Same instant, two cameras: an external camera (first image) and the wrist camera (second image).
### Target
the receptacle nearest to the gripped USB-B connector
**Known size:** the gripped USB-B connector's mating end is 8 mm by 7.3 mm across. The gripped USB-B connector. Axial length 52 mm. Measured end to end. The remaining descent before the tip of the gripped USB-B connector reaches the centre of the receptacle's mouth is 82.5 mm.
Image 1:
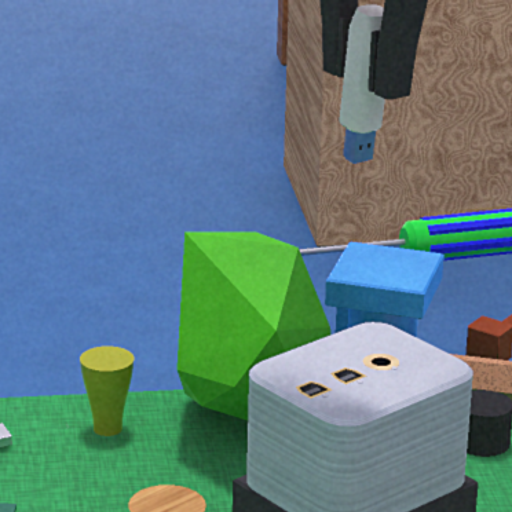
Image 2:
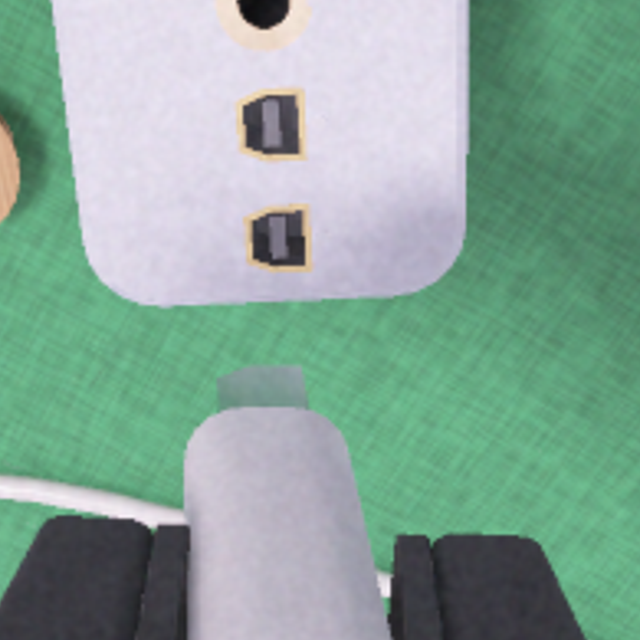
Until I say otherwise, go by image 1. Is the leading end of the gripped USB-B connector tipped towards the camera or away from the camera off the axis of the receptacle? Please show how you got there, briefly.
If it were straight, the gripped USB-B connector would be seen about 69° from end-on
It's seen about 65° from end-on
Its back end leans 69 - 65 = 4° towards the camera, so its leading end points away from the camera
So: Away

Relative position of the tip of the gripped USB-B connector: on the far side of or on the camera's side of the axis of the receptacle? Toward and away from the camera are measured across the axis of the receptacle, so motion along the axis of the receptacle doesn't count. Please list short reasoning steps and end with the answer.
Image 1: leading end at (356, 157), receptacle at (347, 375)
Image 2: leading end at (257, 405), receptacle at (271, 125)
Let g be the gap along the axis, d the offset away from image 1's camera, and s the offset to the right in image 1
s ≈ -0.5 mm
In image 1 it looks 72.3 mm out along the axis: 0.89 g + 0.47 d = 72.3
In image 2 it looks 1.0 mm across the axis (right is positive): -0.81 d + 0.59 s = 1.0
Solving: g = 82.1 mm, d = -1.6 mm
So: Camera's side

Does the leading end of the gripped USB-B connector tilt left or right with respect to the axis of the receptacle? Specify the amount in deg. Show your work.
Leading end at (356, 157)
50 mm back along its center line: (372, 16)
If it were straight, that would be at (363, 12)
The difference has a component of 9.6 px right
At about 3.14 px/mm, that's 9.6 / 3.14 = 3.1 mm
Its back end leans asin(3.1 / 50) = 4° that way, so its leading end points left
So: 4° left
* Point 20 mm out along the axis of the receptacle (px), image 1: (349, 324)
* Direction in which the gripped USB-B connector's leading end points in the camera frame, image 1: [-0.05, 0.86, 0.51]
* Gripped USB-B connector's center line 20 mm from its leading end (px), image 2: (272, 524)
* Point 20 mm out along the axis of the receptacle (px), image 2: (267, 170)
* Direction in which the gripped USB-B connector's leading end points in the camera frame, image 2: [-0.08, -0.49, 0.87]
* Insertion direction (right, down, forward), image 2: [0.01, -0.49, 0.87]
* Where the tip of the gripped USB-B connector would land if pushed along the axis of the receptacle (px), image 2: (277, 135)
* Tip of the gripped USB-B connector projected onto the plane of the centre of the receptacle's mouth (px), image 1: (345, 377)

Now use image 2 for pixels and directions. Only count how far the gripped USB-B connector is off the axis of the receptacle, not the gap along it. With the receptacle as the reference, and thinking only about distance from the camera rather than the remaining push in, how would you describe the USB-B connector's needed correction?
Closer to the camera

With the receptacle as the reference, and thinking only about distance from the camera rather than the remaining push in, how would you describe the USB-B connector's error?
Further from the camera than the target

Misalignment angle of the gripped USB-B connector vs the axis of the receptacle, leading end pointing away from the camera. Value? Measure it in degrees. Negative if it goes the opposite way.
1
